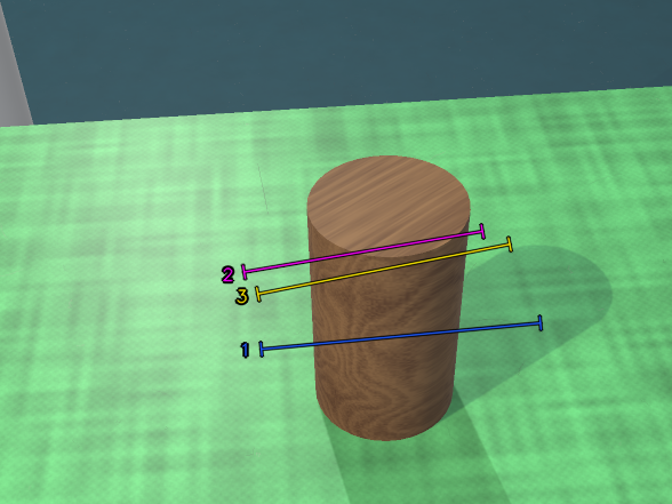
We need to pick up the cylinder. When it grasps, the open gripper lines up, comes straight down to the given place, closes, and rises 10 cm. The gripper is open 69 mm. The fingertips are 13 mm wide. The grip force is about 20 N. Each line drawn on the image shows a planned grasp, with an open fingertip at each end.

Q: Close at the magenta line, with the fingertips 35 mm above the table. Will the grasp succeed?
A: No.
